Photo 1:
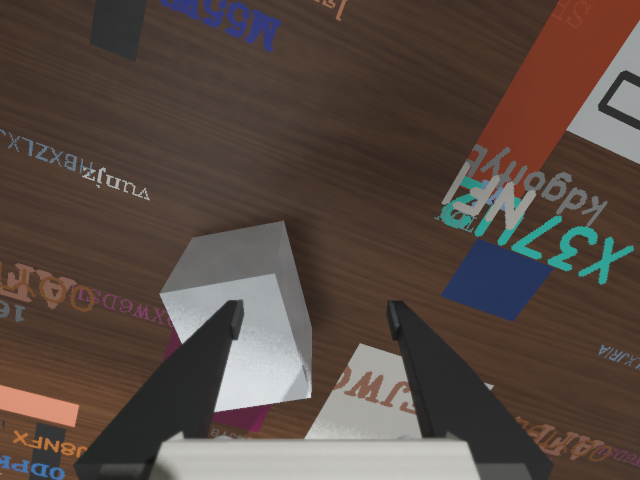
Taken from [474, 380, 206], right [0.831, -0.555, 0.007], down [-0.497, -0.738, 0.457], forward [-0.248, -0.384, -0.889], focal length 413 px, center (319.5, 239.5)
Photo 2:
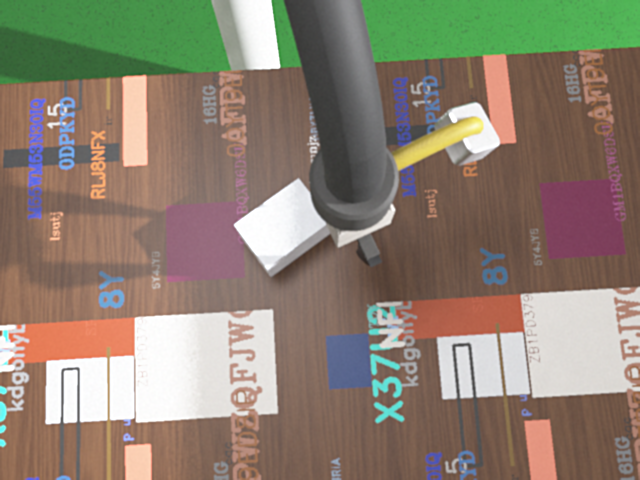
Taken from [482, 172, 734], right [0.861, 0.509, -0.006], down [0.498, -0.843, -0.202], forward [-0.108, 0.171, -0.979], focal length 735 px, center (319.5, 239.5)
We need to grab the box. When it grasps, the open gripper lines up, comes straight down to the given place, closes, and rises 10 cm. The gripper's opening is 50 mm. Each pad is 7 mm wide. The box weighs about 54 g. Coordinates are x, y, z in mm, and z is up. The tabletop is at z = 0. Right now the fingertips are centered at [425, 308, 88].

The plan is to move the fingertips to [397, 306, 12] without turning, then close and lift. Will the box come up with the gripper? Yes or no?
No

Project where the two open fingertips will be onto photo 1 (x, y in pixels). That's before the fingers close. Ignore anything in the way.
[225, 248] and [319, 249]

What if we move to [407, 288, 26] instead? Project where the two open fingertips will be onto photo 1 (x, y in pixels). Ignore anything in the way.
[258, 277] and [356, 277]

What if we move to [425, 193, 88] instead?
[401, 476] and [510, 476]

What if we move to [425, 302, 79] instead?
[258, 304] and [392, 305]

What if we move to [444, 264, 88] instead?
[355, 362] and [486, 362]

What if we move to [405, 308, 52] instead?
[220, 279] and [334, 279]

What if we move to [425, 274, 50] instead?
[303, 308] and [411, 308]

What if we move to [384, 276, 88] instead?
[212, 407] and [336, 407]

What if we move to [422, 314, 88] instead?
[225, 298] and [369, 298]
